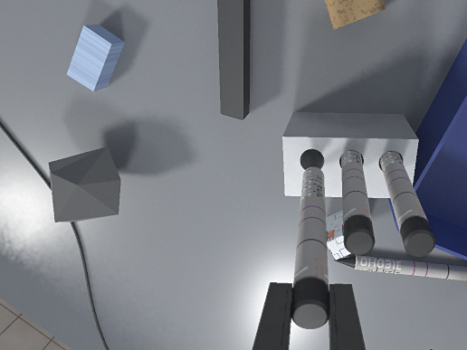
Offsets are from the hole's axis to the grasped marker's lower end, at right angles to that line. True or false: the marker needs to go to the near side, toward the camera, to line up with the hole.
True

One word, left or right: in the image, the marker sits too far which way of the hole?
right

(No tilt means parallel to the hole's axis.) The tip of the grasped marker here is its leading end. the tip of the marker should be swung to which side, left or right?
right

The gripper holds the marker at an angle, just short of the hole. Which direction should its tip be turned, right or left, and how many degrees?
Right, 2.4 degrees

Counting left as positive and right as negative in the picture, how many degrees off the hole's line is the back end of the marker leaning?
-2.4°
